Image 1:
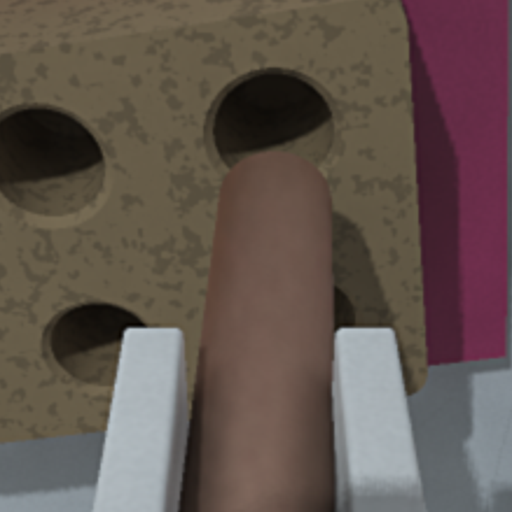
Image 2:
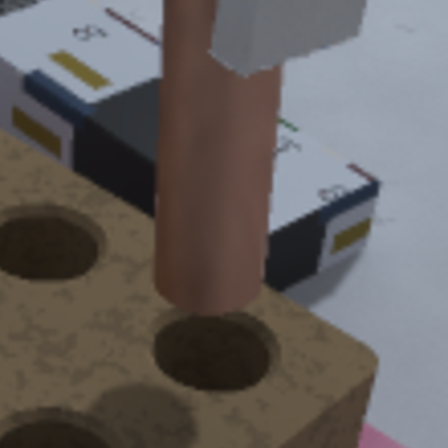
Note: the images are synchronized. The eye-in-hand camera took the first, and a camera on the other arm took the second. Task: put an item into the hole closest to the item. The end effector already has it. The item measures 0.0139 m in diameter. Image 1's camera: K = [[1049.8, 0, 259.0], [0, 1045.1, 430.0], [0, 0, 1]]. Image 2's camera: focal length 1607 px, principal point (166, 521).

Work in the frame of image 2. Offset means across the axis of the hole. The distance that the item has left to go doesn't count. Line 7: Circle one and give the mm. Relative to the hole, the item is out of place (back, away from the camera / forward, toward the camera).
Forward, toward the camera, 2.1 mm
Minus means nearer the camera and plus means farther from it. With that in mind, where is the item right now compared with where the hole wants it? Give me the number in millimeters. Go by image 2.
-2.1 mm
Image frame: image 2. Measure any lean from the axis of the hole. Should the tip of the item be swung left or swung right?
It should be swung left.
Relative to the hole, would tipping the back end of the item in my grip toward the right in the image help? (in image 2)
Yes
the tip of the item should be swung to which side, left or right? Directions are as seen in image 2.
left
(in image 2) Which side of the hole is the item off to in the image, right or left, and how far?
Left, 1.8 mm
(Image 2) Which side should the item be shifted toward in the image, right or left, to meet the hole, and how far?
Right, 1.8 mm
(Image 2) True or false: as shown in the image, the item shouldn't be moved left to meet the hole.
True
